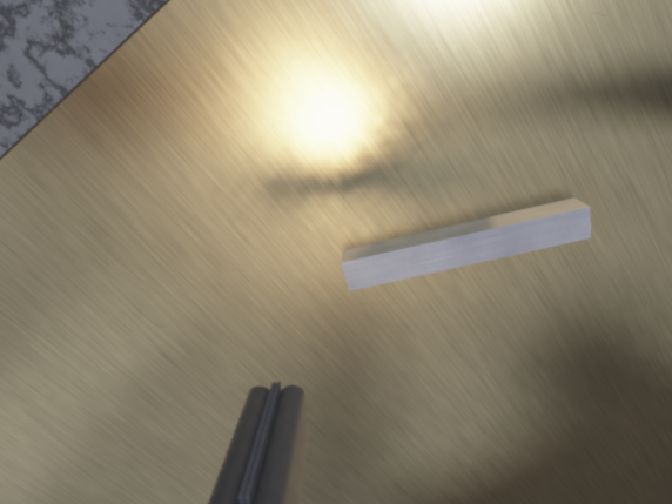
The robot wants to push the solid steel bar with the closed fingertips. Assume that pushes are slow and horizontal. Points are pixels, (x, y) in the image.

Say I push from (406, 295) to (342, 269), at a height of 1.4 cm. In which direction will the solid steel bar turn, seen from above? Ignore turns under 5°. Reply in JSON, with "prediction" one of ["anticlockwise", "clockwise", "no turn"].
{"prediction": "clockwise"}
